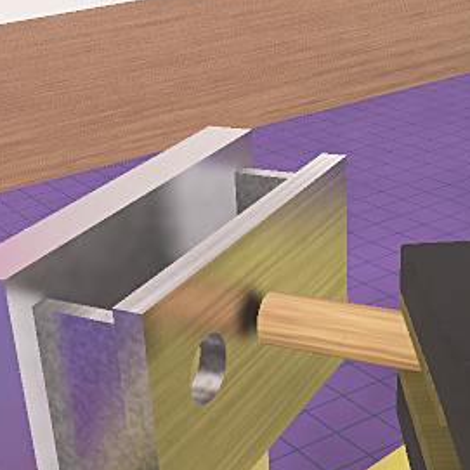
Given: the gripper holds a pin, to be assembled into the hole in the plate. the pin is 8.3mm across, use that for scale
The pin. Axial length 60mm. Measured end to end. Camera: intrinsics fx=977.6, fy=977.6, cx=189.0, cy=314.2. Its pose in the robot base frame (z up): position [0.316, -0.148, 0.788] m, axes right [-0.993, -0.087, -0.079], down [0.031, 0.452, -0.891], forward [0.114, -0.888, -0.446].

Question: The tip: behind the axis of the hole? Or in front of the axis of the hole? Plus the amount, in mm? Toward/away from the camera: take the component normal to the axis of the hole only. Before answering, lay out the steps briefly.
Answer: Tip at (269, 317), hole at (208, 369)
Gap along the axis ≈ 1.8 mm
Pushed straight in, it lands at (259, 315)
Its miss has a component of 38.6 px away from the viewer
Scale that way ≈ 2.93 px/mm
Offset = 38.6 / 2.93 = 13.2 mm
So: 13.2 mm behind
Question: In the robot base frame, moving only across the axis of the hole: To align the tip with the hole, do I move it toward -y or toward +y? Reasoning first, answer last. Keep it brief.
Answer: Move toward the bottom of the picture ≈ 9.4 mm, along [0.23, 0.48, -0.85]
Move away from the viewer ≈ -13.2 mm, along [-0.37, -0.77, -0.53]
y: 9.4 × 0.48 + -13.2 × -0.77 = 14.7 mm
So: +y
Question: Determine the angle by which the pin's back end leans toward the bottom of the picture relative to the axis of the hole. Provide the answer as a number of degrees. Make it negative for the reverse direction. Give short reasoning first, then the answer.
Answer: Tip at (269, 317)
20 mm back along its center line: (393, 338)
If it were straight, that would be at (393, 340)
The difference has a component of 2.2 px toward the top of the picture
At about 6.88 px/mm, that's 2.2 / 6.88 = 0.3 mm
Its back end leans asin(0.3 / 20) = 1° that way, so its tip points toward the bottom of the picture
So: -1
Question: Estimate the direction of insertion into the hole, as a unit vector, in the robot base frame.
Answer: [0.90, -0.43, 0.00]
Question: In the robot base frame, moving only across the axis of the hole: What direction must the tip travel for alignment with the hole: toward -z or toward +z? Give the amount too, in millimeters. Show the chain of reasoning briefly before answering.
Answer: Move toward the bottom of the picture ≈ 9.4 mm, along [0.23, 0.48, -0.85]
Move away from the viewer ≈ -13.2 mm, along [-0.37, -0.77, -0.53]
z: 9.4 × -0.85 + -13.2 × -0.53 = -1.0 mm
So: 1.0 mm -z
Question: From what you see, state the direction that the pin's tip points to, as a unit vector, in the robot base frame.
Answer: [0.90, -0.43, -0.02]
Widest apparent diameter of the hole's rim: 73 px
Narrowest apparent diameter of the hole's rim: 33 px
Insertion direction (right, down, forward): [-0.86, -0.17, 0.49]
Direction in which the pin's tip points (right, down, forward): [-0.86, -0.15, 0.49]
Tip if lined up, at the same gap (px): (219, 371)
